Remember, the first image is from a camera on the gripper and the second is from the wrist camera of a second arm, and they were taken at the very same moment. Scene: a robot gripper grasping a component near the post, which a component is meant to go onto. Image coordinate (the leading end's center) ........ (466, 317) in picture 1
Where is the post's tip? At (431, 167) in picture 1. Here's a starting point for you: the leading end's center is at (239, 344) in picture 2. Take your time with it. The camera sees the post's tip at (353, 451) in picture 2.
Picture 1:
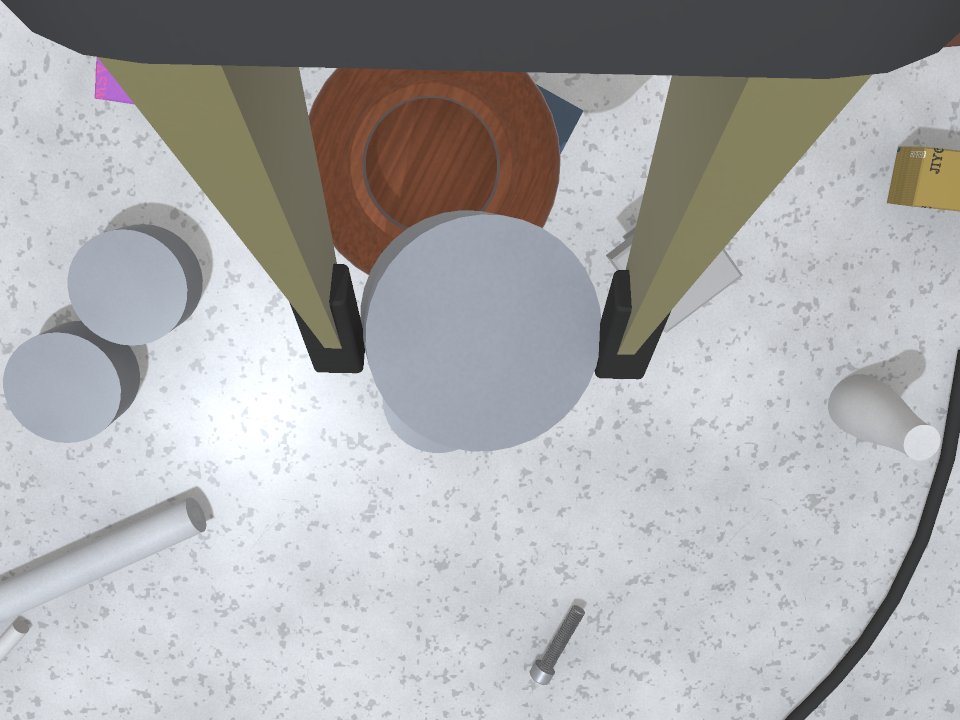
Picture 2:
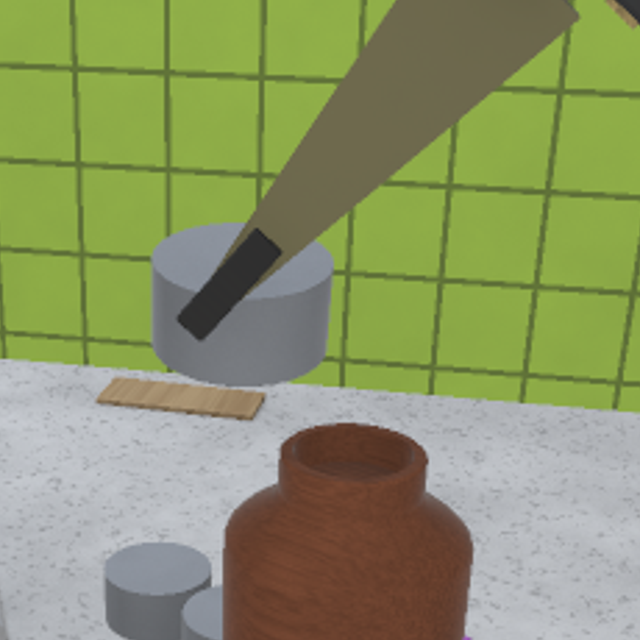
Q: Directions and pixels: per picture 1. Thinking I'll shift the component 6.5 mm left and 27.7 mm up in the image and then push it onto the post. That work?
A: Not yet. Swing the component's rear end 7 deg left and 2 deg down in the image, pivoting on its leading end. Then make that move, and slide it straight on.
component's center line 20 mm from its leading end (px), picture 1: (484, 334)
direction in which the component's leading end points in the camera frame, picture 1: [-0.18, -0.19, 0.97]
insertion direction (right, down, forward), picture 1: [-0.05, -0.23, 0.97]
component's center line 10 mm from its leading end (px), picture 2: (240, 305)
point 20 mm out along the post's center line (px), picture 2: (358, 375)
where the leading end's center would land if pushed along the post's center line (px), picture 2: (237, 452)
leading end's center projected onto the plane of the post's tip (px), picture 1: (462, 293)
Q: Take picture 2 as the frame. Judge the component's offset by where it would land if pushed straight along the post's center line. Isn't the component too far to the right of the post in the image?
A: No
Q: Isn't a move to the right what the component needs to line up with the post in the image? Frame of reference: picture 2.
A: Yes
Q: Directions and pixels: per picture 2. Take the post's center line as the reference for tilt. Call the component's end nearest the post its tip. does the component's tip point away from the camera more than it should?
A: yes
